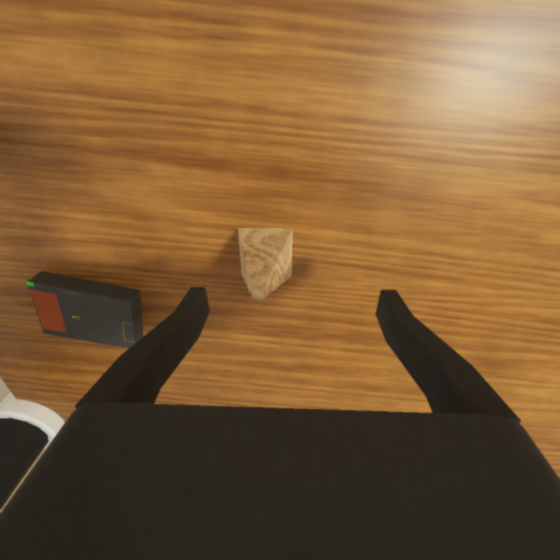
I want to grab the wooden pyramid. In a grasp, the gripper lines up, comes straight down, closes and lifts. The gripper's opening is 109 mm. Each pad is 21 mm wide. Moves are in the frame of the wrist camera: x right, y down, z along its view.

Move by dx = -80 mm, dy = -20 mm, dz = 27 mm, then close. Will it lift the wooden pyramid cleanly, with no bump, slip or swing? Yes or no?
No

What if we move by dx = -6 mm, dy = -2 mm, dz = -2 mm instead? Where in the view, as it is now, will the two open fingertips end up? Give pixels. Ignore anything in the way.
[198, 296] and [370, 299]

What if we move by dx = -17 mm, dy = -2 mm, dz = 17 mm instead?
[189, 295] and [344, 297]
